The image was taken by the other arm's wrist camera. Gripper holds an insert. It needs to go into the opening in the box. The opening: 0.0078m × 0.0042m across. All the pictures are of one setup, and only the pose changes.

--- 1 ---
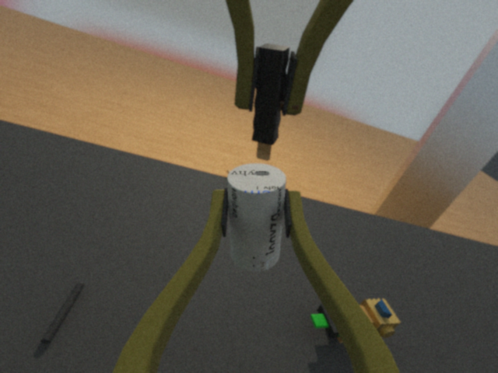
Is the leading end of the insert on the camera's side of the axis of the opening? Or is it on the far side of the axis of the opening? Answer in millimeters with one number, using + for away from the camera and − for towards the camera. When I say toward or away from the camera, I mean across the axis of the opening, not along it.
-3.6
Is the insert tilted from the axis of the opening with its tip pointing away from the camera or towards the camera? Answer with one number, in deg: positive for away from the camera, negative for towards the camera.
5
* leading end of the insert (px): (263, 158)
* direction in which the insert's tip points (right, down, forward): [-0.06, 0.79, 0.61]

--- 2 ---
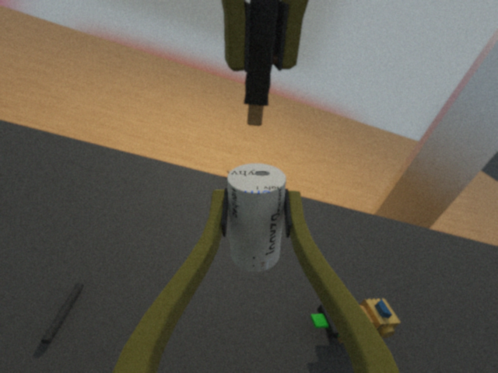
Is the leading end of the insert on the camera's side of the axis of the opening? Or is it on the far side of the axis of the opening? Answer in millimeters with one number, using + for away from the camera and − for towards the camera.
-1.7
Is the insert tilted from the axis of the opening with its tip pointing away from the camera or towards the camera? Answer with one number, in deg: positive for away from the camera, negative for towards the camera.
2
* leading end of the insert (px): (254, 124)
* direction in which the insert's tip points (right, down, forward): [-0.07, 0.82, 0.57]

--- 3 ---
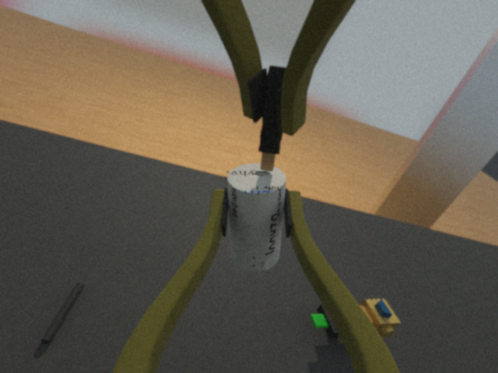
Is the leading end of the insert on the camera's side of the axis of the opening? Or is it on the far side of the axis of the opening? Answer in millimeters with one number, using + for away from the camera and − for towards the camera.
1.1
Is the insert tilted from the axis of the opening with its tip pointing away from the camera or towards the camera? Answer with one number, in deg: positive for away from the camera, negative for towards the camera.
-7
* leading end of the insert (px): (266, 169)
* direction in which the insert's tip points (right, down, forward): [-0.10, 0.89, 0.44]

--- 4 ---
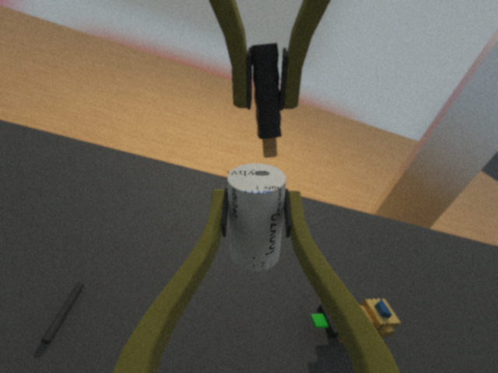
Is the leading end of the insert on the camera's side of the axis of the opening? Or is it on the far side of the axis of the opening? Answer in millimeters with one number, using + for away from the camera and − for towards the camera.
-1.7
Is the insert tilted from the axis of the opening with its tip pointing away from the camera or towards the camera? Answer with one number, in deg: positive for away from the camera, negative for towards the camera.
-6
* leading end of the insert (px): (270, 156)
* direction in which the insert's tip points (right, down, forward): [0.09, 0.89, 0.44]

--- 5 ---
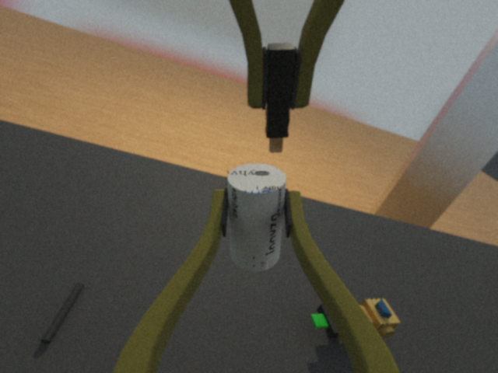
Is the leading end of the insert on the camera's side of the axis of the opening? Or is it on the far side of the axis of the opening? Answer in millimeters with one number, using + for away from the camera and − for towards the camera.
4.5
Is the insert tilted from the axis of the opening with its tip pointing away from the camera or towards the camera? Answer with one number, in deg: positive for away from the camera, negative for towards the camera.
9
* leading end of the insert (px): (275, 151)
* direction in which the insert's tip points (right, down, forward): [0.02, 0.75, 0.66]

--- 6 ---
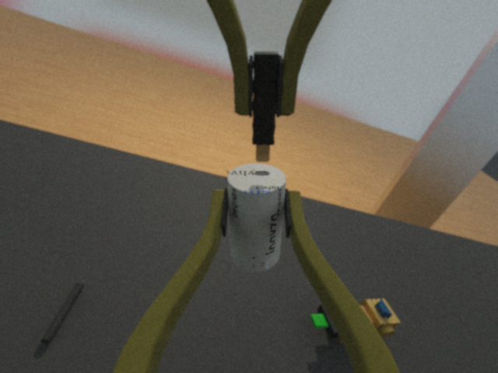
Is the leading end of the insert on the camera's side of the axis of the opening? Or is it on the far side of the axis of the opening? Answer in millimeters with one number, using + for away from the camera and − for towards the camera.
0.0
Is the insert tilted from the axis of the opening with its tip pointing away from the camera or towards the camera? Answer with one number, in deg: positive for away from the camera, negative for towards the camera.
0
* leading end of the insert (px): (262, 160)
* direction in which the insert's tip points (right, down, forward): [0.00, 0.84, 0.54]

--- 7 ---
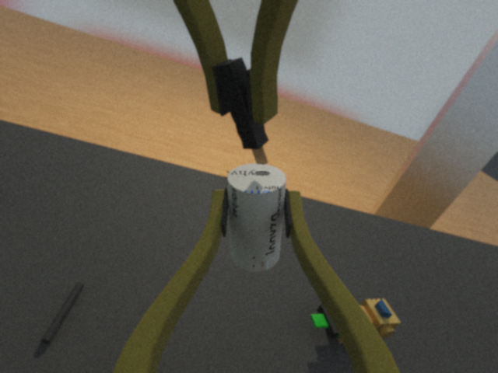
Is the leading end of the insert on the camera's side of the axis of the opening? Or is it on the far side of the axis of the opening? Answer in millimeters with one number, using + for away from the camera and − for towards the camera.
0.0
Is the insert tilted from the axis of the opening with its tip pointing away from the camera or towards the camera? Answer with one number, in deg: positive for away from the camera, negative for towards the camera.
0
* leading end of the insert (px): (262, 162)
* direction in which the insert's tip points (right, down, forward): [0.31, 0.81, 0.50]

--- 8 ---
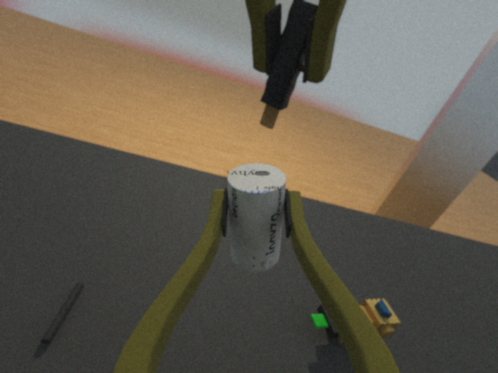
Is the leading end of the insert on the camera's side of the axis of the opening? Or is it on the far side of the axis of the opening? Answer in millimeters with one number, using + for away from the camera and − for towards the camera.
-1.7
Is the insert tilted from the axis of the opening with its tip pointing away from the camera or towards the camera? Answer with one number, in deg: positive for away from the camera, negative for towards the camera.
1
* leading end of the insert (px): (266, 125)
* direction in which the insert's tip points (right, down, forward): [-0.29, 0.79, 0.54]
